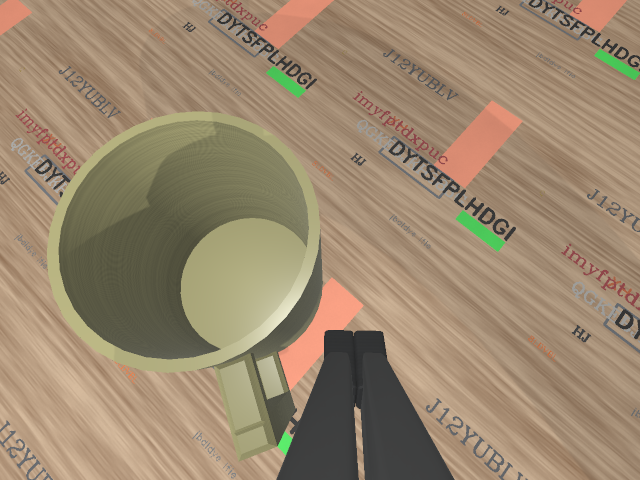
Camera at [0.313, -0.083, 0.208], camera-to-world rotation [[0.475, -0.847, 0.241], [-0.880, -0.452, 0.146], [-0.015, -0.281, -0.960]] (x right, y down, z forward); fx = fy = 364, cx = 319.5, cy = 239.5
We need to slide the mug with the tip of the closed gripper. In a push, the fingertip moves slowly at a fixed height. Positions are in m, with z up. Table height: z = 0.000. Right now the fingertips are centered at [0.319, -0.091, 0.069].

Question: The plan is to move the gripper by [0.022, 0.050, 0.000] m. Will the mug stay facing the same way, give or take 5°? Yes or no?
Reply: No

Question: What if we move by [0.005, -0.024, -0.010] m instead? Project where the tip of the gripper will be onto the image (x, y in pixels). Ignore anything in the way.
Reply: [413, 361]

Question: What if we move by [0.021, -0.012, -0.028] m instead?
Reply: [392, 313]

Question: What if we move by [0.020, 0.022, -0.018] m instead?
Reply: [326, 274]

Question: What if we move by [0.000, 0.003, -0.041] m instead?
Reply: [342, 339]
